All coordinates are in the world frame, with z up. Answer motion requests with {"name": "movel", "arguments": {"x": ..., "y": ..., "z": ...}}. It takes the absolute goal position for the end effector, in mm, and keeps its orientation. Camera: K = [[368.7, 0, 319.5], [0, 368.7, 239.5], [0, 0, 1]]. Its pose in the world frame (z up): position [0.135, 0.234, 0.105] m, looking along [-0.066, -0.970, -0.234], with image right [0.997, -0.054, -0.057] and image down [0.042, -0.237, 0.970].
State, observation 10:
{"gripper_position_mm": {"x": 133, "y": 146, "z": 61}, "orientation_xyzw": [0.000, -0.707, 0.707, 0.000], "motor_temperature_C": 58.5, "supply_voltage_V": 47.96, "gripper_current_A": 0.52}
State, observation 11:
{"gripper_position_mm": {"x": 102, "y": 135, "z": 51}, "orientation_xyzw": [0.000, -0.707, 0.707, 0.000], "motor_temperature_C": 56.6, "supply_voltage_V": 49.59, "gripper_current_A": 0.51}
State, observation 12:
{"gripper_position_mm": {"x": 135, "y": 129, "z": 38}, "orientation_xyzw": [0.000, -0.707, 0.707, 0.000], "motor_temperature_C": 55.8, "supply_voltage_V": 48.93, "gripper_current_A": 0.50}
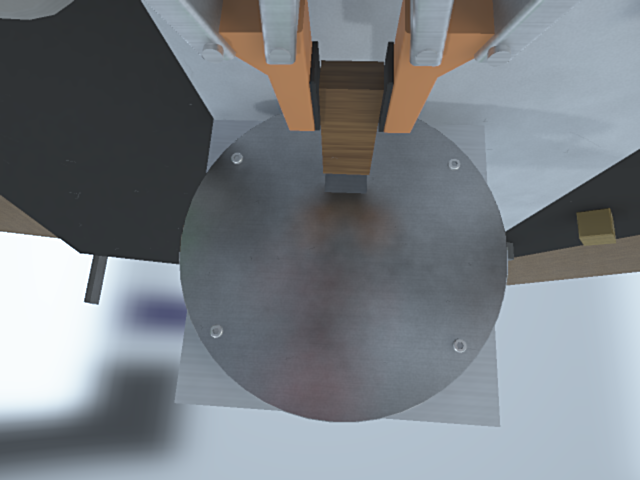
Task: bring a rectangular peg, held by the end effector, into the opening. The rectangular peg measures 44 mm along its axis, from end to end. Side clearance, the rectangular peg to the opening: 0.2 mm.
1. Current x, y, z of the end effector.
{"x": 135, "y": 129, "z": 38}

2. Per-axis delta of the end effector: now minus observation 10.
{"x": 2, "y": -17, "z": -23}
